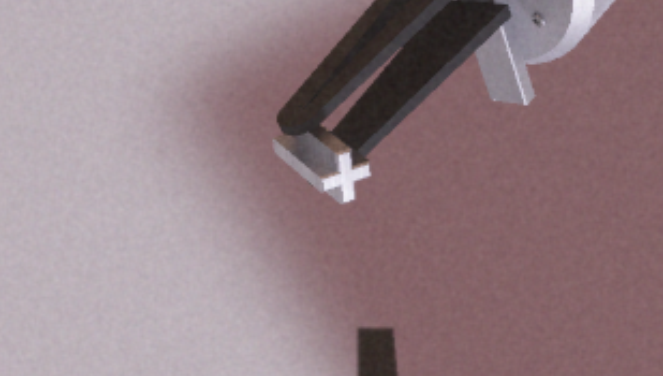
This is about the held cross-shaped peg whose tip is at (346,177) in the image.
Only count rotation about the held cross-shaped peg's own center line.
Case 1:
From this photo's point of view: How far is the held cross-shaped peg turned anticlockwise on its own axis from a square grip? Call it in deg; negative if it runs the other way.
-18
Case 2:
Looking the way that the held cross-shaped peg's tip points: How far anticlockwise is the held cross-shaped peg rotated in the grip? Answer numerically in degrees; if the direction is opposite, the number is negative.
18
